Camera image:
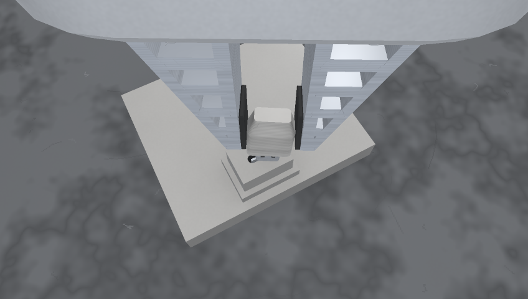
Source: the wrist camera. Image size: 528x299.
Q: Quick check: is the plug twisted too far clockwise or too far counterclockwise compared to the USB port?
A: clockwise

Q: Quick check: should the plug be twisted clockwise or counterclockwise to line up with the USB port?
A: counterclockwise

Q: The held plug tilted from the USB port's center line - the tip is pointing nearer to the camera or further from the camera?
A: nearer

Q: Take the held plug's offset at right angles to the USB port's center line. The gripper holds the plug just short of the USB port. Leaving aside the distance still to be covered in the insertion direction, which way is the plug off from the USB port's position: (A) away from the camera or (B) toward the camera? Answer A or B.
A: B

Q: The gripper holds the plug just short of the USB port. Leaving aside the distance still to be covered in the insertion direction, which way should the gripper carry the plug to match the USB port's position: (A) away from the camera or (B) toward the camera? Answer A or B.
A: A

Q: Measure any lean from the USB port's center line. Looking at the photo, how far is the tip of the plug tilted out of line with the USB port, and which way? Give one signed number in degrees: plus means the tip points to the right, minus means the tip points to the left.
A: -4°

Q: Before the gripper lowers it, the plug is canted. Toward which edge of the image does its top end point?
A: Right

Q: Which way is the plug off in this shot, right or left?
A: It's off to the right.

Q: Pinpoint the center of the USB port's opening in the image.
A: [259, 155]

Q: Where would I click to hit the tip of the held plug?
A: [267, 158]

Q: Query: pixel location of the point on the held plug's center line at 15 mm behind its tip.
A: [270, 134]

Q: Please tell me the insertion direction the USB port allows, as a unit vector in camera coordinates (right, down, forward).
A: [0.01, 0.43, 0.90]

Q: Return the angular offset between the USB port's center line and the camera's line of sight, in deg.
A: 24°

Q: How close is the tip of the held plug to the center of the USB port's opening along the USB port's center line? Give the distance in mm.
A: 1.5 mm

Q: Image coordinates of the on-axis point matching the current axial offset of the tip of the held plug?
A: [259, 153]

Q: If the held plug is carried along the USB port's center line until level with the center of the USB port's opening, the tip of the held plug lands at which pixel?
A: [267, 160]

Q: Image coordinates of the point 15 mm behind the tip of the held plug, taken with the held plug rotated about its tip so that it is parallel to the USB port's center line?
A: [267, 138]

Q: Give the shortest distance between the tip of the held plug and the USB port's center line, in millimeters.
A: 3.3 mm
